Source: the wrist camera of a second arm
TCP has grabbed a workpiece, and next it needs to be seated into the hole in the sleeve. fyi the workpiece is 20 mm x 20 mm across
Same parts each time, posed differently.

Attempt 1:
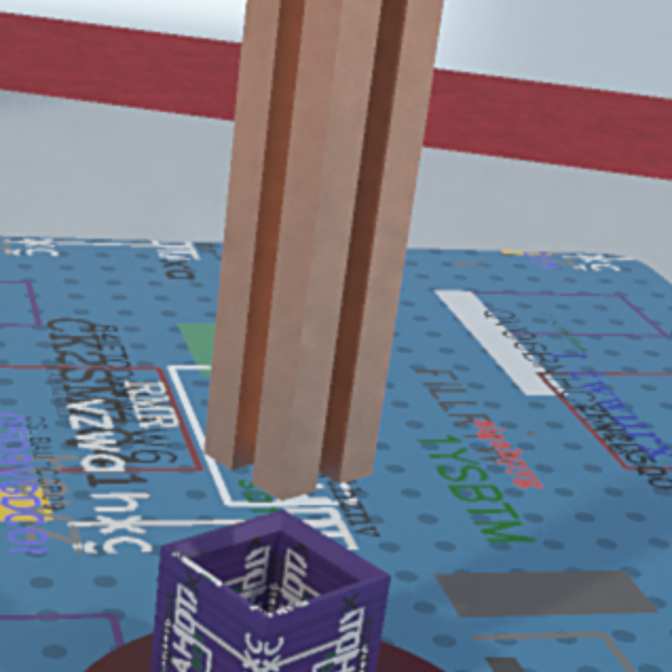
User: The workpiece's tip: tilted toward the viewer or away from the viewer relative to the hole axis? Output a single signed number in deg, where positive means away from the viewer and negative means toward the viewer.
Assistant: 0
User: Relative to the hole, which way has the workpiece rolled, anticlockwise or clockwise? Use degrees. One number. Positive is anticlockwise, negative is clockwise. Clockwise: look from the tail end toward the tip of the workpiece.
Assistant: 0
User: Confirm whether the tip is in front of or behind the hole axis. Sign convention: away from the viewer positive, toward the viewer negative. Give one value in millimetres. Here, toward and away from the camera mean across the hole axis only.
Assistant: 0.0
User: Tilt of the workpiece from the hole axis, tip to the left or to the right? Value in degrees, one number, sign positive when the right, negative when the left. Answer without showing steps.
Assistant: 0
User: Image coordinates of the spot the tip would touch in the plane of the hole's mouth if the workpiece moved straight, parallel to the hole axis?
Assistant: [275, 560]

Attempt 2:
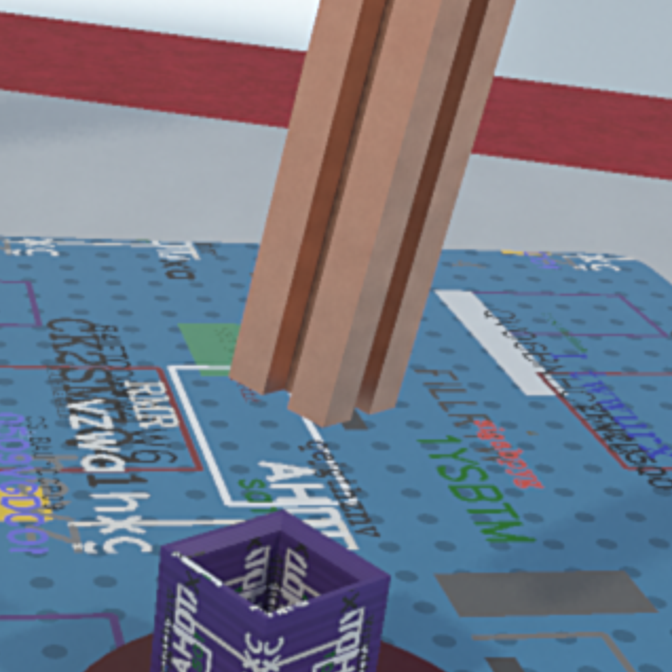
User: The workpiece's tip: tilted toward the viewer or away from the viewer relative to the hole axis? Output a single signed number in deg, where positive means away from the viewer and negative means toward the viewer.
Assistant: -2
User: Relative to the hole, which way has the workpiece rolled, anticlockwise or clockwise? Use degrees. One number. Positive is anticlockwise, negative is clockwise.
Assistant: 10
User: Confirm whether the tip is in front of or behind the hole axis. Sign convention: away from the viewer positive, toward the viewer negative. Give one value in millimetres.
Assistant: 2.2
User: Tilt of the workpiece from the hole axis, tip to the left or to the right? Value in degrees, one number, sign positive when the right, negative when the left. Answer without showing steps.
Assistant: -7
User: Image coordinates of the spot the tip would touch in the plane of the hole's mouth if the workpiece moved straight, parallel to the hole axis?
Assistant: [291, 556]

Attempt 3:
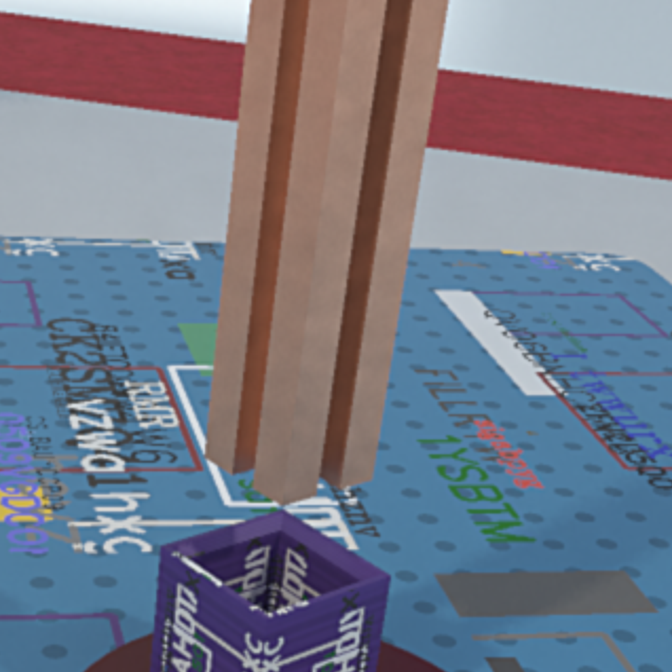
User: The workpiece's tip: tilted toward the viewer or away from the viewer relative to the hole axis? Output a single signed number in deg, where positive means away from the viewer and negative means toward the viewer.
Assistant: 0
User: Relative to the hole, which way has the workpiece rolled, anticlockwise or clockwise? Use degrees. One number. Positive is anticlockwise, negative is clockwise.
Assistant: 0
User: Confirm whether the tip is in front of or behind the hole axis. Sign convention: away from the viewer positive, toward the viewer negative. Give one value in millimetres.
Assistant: -0.1
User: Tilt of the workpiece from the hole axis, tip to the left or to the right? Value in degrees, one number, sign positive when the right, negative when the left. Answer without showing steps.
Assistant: 0
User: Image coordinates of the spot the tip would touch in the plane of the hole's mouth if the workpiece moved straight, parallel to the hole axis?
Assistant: [276, 561]

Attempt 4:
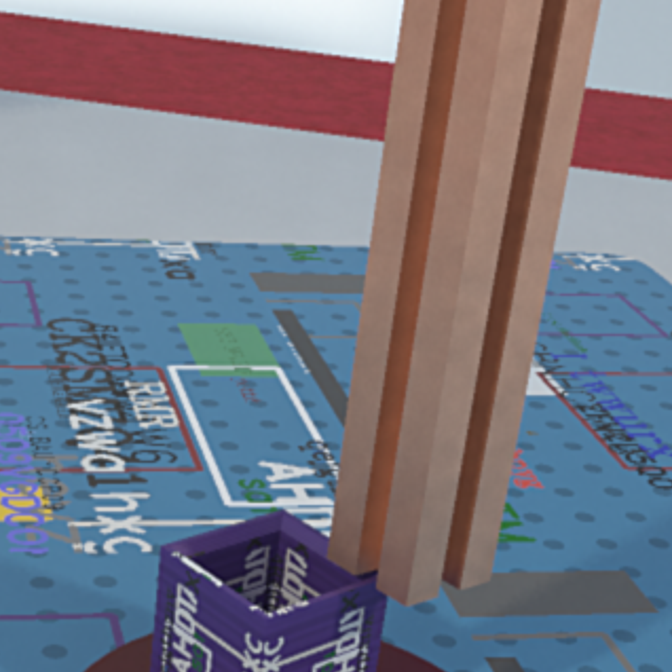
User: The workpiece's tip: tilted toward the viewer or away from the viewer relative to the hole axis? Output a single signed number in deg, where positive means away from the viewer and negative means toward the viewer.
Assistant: -2
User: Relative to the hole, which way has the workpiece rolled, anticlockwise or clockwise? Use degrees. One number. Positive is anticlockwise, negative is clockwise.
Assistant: -2
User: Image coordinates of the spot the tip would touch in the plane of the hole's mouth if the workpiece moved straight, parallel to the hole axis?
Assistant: [407, 573]

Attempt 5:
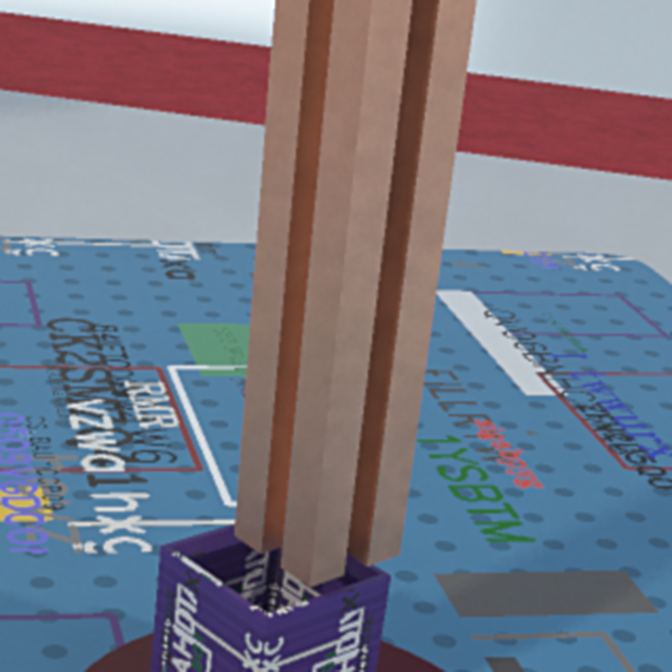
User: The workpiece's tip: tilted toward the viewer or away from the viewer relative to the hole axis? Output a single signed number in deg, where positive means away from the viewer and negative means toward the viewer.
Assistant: 1
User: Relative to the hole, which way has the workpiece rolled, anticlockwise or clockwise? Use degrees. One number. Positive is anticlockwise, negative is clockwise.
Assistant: -2
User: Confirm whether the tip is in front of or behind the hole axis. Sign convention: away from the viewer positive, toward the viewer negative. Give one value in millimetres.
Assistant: -1.9
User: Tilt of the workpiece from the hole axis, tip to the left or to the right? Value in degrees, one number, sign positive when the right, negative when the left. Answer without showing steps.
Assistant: 1
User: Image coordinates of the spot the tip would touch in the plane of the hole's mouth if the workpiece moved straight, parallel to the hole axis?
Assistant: [313, 570]

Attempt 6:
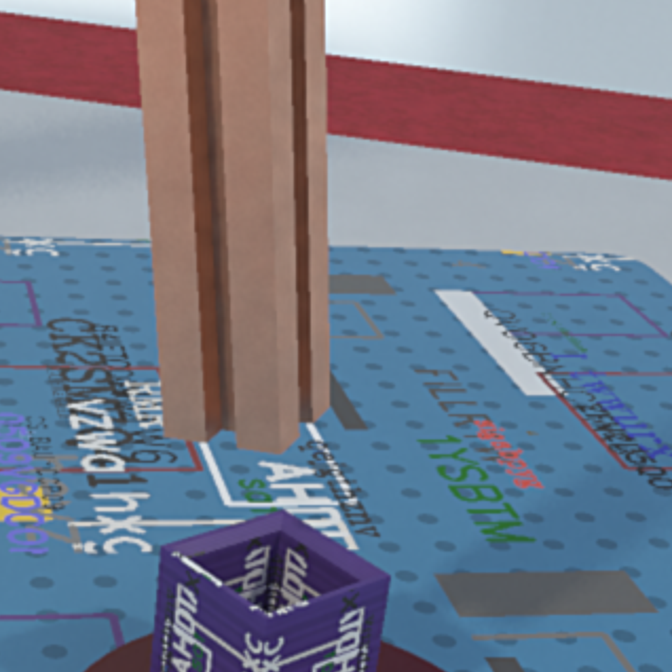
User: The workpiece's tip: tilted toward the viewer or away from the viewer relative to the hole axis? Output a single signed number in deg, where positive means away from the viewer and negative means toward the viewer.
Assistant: -1
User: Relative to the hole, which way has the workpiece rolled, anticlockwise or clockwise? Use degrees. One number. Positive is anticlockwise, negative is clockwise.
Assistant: 25
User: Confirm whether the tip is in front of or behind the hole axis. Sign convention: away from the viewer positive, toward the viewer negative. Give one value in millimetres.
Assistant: -7.1
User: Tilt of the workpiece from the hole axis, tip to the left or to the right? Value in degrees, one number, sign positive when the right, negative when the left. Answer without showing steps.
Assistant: 8
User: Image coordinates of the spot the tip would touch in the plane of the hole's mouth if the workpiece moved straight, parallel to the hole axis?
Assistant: [231, 575]

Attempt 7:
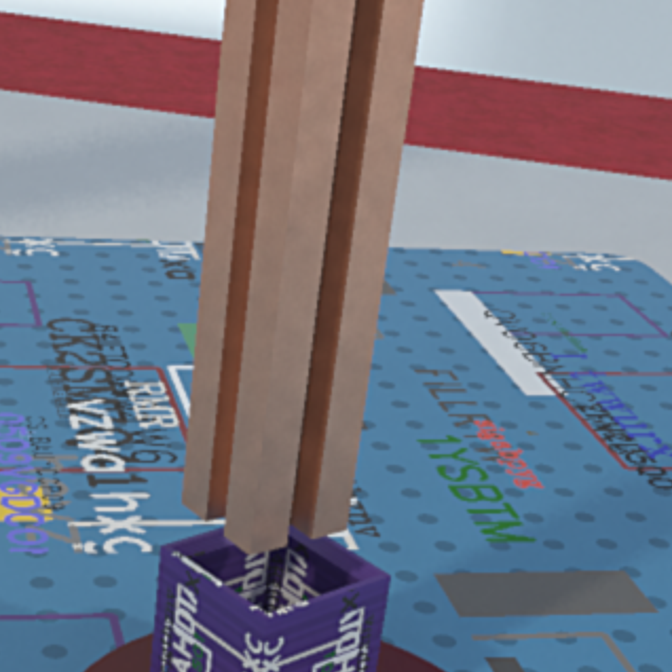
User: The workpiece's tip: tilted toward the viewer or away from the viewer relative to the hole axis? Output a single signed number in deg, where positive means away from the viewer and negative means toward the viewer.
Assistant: 0
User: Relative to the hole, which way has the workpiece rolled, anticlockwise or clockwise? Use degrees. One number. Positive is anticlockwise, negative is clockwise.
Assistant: -4
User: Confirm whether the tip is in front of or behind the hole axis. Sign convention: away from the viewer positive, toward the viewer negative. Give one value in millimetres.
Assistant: -2.7
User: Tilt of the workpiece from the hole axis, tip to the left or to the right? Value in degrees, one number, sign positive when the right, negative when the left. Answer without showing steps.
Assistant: 0
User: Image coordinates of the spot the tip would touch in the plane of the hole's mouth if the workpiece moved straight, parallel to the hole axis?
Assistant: [257, 566]

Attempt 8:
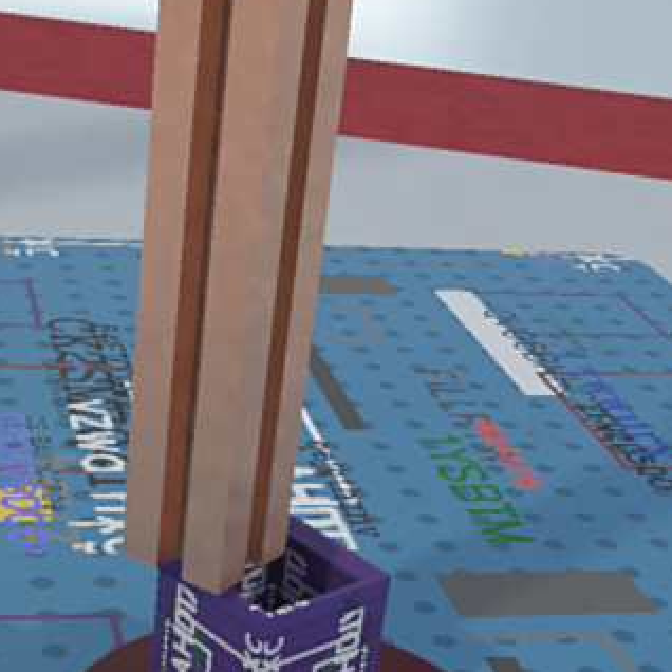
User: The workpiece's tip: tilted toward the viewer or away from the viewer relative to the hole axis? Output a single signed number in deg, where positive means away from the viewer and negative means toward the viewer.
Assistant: 0
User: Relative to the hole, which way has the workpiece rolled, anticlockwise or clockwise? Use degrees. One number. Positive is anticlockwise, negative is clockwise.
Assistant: 16
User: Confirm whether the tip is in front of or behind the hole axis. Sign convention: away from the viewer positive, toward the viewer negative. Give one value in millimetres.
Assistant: -2.7
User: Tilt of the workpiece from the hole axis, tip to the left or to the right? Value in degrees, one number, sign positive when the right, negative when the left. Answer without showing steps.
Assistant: 0
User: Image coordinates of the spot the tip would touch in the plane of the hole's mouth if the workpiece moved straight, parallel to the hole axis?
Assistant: [203, 560]
